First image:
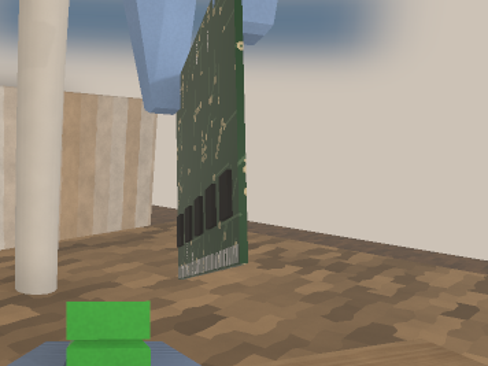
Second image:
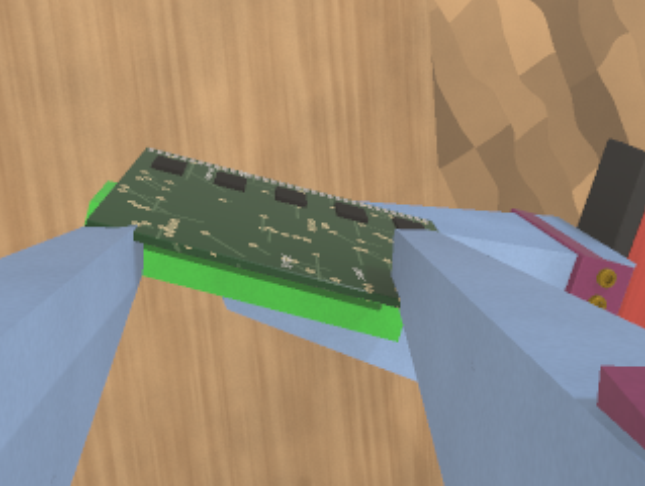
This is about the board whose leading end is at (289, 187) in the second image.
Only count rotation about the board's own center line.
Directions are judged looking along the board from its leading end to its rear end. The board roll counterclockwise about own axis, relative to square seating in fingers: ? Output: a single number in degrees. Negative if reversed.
+13
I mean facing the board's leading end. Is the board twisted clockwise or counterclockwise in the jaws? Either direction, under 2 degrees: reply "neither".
counterclockwise
